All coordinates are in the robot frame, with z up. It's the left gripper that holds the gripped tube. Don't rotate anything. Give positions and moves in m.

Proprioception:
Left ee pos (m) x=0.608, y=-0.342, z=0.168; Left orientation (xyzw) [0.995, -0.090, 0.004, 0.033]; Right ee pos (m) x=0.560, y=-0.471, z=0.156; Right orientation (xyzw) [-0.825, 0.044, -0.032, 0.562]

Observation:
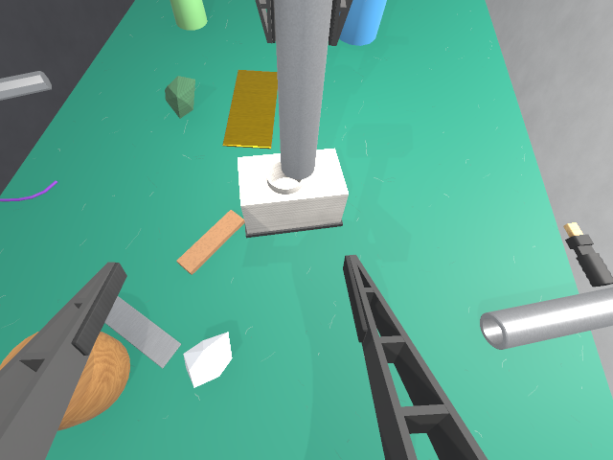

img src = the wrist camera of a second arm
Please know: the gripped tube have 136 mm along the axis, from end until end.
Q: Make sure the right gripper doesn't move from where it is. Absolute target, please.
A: x=0.560, y=-0.471, z=0.156
